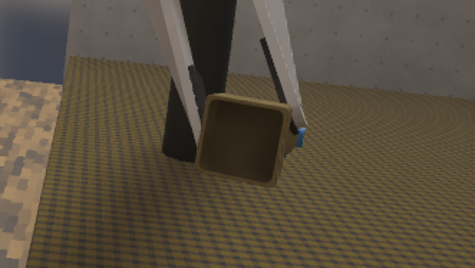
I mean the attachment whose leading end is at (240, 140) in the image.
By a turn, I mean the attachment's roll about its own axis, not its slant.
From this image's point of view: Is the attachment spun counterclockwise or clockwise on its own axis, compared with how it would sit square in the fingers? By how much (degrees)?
Clockwise, 30°
